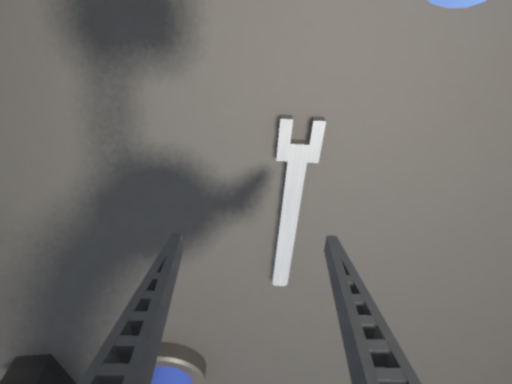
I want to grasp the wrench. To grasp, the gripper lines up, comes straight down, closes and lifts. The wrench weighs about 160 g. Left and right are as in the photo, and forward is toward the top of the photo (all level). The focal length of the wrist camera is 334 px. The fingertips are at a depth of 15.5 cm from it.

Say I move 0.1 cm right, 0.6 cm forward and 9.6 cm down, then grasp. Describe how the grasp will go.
A finger hits the wrench on the way in.

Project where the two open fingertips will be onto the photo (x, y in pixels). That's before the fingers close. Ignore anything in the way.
(209, 138) and (304, 140)

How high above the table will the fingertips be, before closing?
0.4 cm

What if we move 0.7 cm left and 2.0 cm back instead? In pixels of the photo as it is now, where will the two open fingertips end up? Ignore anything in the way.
(173, 271) and (305, 273)

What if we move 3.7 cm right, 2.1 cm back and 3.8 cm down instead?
(262, 224) and (373, 225)

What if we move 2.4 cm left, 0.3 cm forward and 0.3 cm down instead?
(131, 230) and (273, 233)

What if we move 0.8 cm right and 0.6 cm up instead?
(198, 250) and (346, 253)

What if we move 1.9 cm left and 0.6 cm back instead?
(145, 249) and (284, 251)

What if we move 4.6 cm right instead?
(281, 241) and (424, 243)
